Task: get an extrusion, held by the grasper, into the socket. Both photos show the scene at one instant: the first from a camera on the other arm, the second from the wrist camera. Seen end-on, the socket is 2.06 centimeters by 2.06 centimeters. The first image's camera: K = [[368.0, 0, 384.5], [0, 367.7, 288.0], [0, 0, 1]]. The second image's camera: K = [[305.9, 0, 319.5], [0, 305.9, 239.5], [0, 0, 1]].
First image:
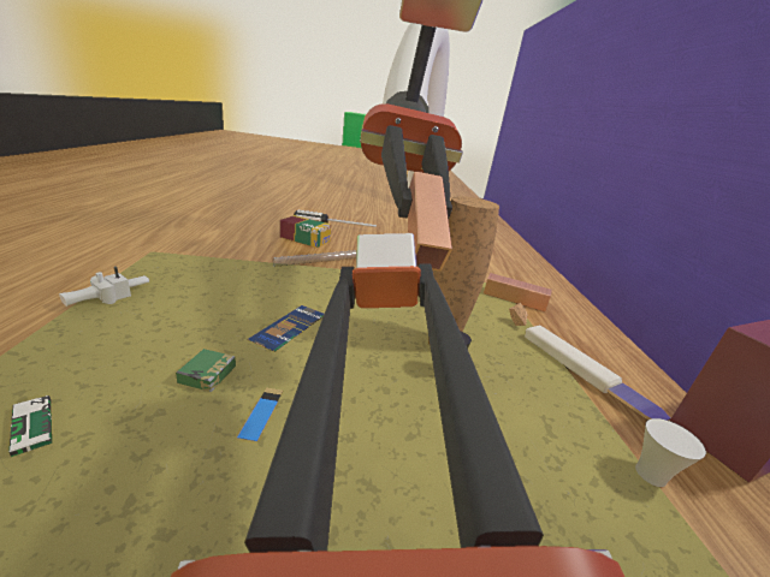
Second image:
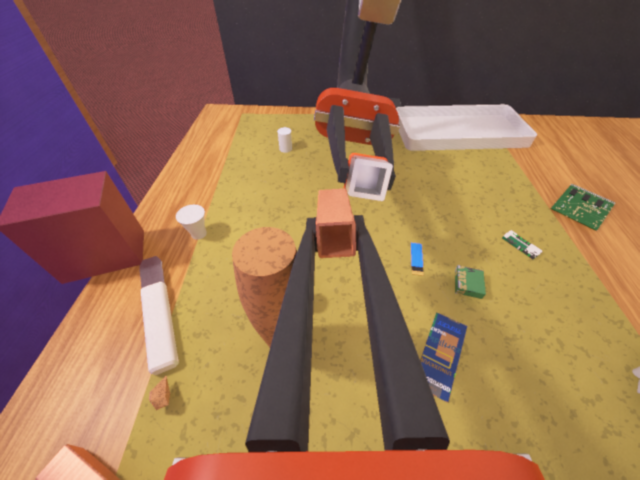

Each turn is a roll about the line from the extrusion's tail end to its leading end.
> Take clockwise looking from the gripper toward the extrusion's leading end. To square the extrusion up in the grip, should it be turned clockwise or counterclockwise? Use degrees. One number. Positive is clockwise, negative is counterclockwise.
0.3

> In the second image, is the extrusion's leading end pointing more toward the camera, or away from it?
away
